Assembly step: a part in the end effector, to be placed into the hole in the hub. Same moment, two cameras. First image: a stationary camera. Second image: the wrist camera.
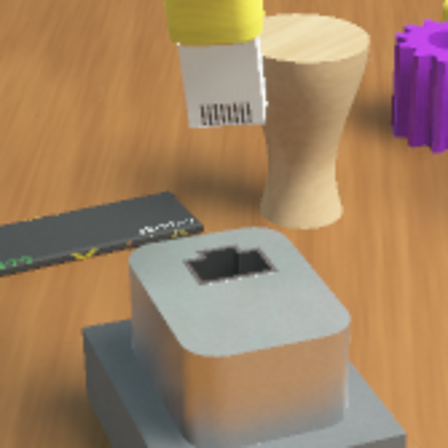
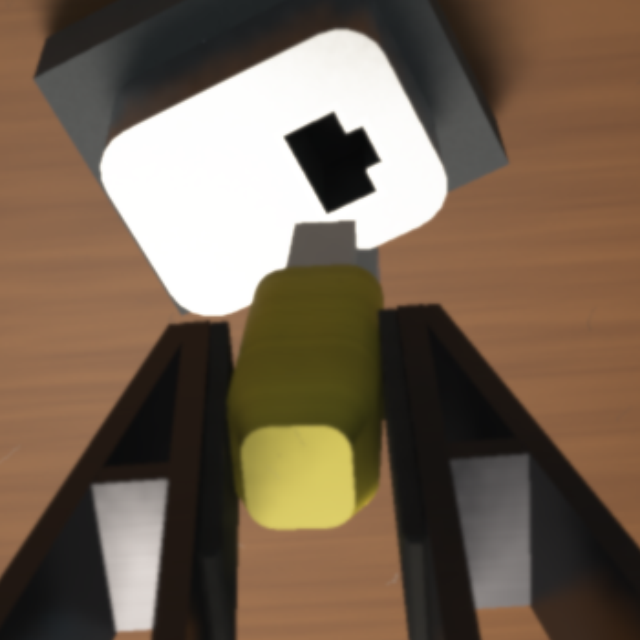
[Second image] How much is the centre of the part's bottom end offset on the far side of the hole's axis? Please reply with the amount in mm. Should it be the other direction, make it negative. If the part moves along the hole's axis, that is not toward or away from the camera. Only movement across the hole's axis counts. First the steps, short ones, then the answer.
The second image: tip at (328, 270), hole at (330, 163)
The first image: tip at (228, 116), hole at (230, 266)
Let g be the gap along the axis, d the offset away from the second image's camera, and s the offset to the right in the second image
s ≈ -1.0 mm
In the second image it looks 11.3 mm out along the axis: 0.41 g + 0.91 d + 0.01 s = 11.3
In the first image it looks 23.2 mm out along the axis: 0.87 g - 0.03 d + 0.49 s = 23.2
Solving: g = 27.2 mm, d = 0.2 mm
Answer: 0.2

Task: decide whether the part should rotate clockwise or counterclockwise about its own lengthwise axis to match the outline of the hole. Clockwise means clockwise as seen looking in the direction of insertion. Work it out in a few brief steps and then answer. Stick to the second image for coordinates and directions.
Across its tip, its midline runs from (288, 271) to (369, 268)
Matched to the hole, that would run from (292, 286) to (365, 253)
So it's rolled about 23° clockwise
Answer: counterclockwise

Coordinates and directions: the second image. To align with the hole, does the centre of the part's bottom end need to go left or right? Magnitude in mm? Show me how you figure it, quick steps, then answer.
Tip at (328, 270), hole at (330, 163)
Gap along the axis ≈ 27.3 mm
Pushed straight in, it lands at (321, 165)
Its miss has a component of 8.5 px left
Scale that way ≈ 8.27 px/mm
Offset = 8.5 / 8.27 = 1.0 mm
Answer: right, 1.0 mm

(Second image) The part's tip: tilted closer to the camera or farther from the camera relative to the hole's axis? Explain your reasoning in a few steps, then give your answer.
Tip at (328, 270)
30 mm back along its center line: (310, 393)
If it were straight, that would be at (338, 420)
The difference has a component of 27.0 px closer to the camera
At about 9.12 px/mm, that's 27.0 / 9.12 = 3.0 mm
Its tail end leans asin(3.0 / 30) = 6° that way, so its tip points farther from the camera
Answer: farther

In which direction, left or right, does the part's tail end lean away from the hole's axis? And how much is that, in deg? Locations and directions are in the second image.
left, 5 deg

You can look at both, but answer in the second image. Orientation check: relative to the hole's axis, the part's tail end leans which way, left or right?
left
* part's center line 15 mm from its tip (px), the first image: (217, 27)
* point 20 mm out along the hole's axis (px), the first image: (228, 156)
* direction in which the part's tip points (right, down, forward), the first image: [0.04, 0.77, 0.63]
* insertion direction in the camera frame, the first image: [-0.06, 0.82, 0.56]
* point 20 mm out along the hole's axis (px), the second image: (336, 238)
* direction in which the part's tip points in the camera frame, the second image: [0.12, -0.43, 0.89]
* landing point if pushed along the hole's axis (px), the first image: (230, 269)

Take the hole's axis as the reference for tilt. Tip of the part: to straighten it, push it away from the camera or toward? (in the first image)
Toward

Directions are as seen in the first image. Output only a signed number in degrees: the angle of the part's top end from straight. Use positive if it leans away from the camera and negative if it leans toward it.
-4
